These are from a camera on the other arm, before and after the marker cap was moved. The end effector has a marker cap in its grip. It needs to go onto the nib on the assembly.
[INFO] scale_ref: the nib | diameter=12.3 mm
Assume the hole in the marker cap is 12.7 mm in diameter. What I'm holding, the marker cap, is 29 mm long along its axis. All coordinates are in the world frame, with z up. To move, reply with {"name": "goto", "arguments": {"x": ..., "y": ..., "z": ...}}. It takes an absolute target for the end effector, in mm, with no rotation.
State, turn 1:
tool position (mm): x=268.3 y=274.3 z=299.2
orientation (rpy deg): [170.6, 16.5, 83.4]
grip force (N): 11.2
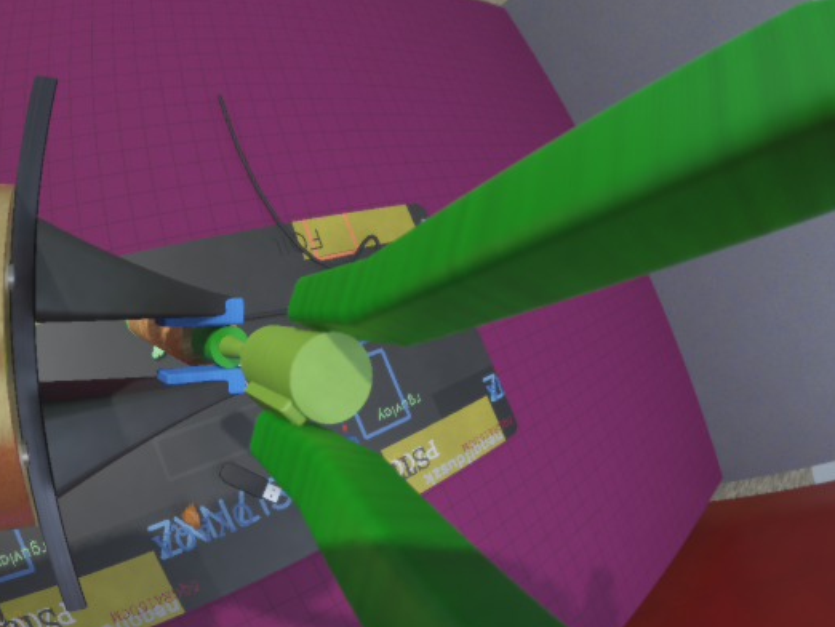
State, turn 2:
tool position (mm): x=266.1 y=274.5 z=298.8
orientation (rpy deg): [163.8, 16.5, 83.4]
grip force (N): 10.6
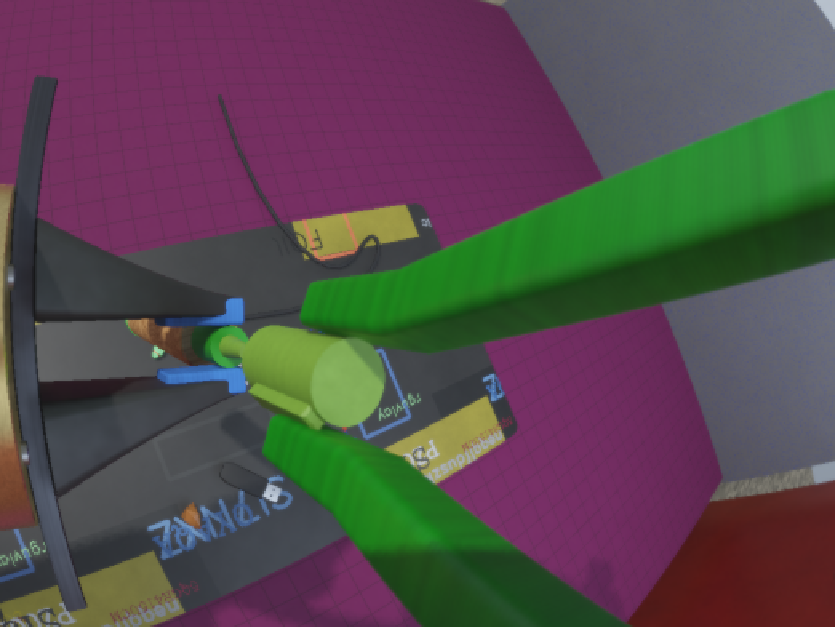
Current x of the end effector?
266.1 mm
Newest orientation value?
[163.8, 16.5, 83.4]
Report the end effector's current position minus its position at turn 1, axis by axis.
x=-2.2 y=0.2 z=-0.4
